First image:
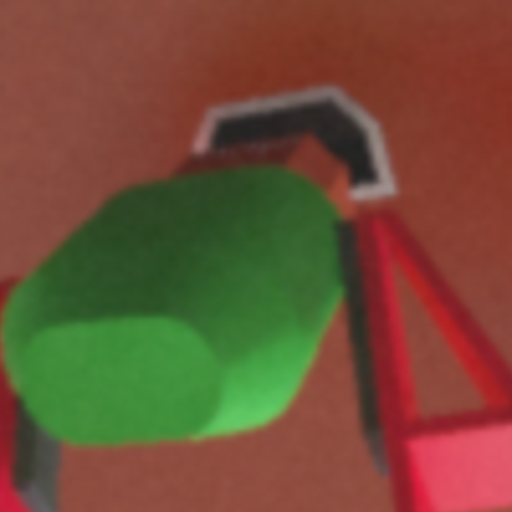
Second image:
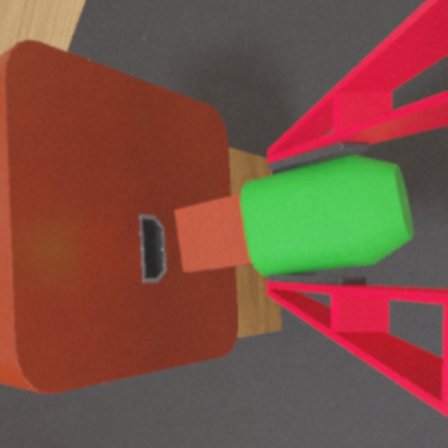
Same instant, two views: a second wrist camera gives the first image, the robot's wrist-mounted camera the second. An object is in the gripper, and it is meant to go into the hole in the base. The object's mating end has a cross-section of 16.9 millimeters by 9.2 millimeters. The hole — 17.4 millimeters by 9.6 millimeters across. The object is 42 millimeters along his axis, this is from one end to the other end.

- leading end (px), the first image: (261, 188)
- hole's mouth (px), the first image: (285, 152)

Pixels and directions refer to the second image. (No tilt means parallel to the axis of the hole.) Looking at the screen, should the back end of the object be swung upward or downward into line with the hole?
downward

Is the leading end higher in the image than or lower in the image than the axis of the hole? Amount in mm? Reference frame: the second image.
1.1 mm higher

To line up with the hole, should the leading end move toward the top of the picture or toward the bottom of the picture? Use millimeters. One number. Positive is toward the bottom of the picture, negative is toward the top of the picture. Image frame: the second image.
1.1

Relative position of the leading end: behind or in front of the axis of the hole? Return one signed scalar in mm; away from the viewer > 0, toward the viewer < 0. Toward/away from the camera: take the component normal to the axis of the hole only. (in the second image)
0.1
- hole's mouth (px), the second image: (153, 248)

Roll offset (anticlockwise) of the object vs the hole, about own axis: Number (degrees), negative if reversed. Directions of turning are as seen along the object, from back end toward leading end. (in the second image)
0
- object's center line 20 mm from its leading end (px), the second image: (272, 225)
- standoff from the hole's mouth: 9.7 mm

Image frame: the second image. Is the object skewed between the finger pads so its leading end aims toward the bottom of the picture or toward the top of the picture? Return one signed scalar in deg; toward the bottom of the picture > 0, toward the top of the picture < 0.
9
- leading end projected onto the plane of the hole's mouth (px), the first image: (275, 154)

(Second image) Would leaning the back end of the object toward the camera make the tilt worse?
No

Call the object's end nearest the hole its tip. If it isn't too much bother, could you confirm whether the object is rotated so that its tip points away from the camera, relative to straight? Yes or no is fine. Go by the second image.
No
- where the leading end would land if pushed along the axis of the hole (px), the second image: (153, 245)
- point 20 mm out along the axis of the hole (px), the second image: (227, 241)
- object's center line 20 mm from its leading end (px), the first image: (205, 264)
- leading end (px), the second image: (186, 241)
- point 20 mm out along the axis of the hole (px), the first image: (257, 227)

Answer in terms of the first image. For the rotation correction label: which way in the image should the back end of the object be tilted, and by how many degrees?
Right, 6°

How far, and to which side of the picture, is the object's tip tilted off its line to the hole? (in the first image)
6° to the right

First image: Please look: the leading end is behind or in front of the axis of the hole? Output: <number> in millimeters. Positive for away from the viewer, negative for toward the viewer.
0.6

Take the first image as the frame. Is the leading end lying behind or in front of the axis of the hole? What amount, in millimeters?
0.6 mm behind
